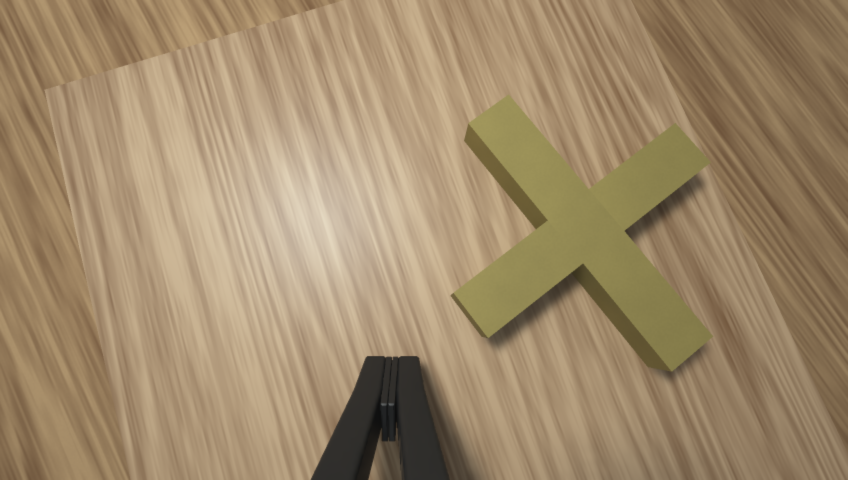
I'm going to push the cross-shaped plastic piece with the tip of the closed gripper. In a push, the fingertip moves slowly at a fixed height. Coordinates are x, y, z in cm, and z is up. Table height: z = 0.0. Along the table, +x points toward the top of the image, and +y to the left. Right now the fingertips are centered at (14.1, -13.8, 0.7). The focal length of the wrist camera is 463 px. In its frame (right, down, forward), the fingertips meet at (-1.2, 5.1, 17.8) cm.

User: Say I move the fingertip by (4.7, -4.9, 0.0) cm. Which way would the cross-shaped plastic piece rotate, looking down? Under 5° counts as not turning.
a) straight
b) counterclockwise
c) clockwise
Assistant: c
